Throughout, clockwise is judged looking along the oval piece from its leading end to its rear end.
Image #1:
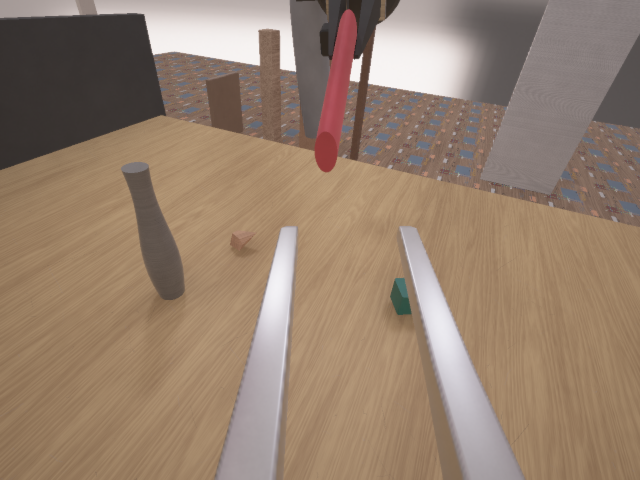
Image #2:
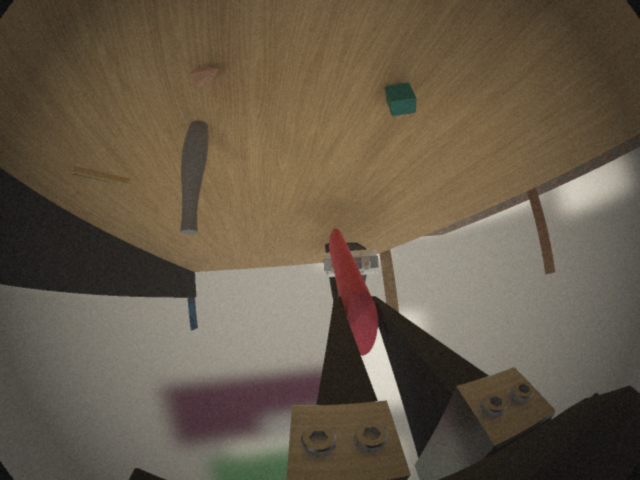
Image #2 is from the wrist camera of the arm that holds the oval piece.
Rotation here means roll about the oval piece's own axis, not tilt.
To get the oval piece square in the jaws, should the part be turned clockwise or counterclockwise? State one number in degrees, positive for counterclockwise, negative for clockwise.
+6
